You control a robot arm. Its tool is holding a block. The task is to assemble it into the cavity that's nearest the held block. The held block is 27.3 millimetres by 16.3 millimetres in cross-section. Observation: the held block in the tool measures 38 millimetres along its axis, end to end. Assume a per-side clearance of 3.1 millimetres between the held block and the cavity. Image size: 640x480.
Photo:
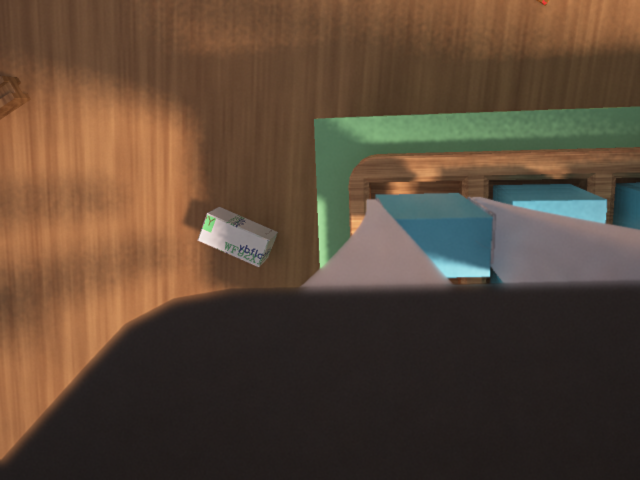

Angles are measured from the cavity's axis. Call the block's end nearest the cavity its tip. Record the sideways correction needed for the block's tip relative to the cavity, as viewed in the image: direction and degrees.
Right, 8°

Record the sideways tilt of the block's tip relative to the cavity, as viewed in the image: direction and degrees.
Left, 8°

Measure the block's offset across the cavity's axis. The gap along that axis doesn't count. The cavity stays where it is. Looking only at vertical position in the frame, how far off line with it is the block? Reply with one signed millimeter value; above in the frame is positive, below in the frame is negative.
+1 mm
